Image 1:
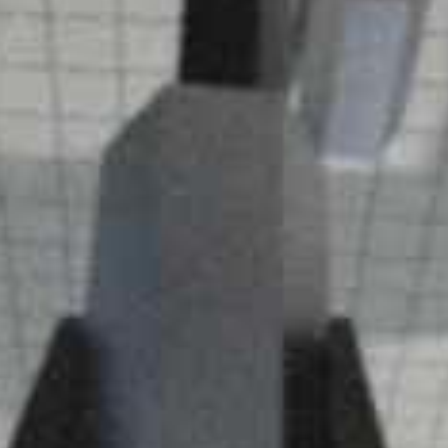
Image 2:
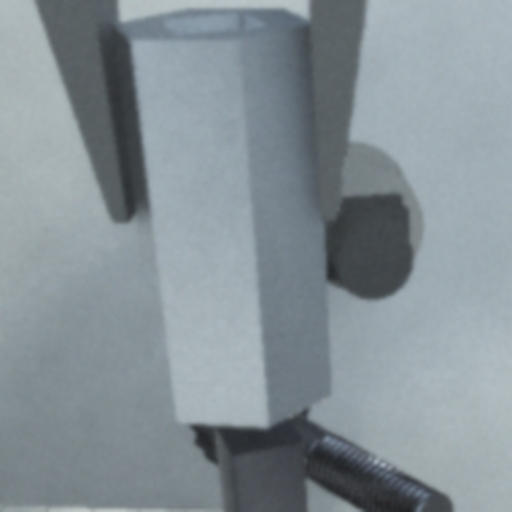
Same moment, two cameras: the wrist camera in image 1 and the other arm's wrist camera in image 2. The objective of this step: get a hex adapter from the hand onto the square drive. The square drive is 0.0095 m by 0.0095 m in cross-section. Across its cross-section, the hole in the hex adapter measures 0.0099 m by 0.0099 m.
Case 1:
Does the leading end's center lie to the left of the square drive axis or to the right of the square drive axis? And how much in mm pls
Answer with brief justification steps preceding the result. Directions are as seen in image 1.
Leading end at (215, 156), square drive at (232, 126)
Gap along the axis ≈ 5.2 mm
Pushed straight on, it lands at (217, 120)
Its miss has a component of 15.7 px to the left
Scale that way ≈ 9.73 px/mm
Offset = 15.7 / 9.73 = 1.6 mm
Final answer: Left, 1.6 mm

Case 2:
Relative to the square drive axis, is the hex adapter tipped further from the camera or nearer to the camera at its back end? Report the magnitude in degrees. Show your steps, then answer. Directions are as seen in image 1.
Leading end at (215, 156)
30 mm back along its center line: (203, 403)
If it were straight, that would be at (204, 405)
The difference has a component of 2.4 px nearer to the camera
At about 6.4 px/mm, that's 2.4 / 6.4 = 0.4 mm
Its back end leans asin(0.4 / 30) = 1° that way, so its leading end points further from the camera
Final answer: Nearer, 1 deg
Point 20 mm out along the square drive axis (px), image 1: (227, 276)
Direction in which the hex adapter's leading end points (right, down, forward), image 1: [0.03, -0.77, 0.63]
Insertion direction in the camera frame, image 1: [0.03, -0.78, 0.62]
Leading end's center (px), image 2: (243, 392)
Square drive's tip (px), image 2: (258, 433)
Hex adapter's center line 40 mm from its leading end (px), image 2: (213, 51)
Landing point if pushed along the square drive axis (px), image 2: (247, 430)

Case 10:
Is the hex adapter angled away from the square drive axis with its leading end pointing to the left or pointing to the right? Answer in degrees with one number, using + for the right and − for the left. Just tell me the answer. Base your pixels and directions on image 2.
0
